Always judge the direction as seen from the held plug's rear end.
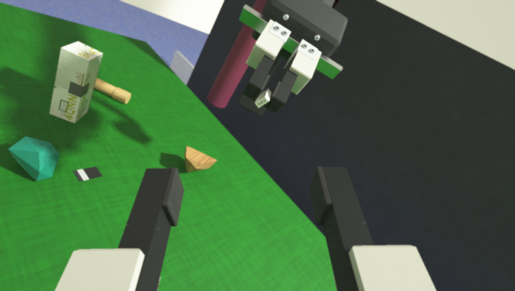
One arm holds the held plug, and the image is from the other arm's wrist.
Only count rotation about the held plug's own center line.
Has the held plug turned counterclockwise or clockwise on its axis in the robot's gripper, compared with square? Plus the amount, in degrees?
counterclockwise, 23°
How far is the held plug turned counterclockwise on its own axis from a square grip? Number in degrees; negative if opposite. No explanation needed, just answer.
23
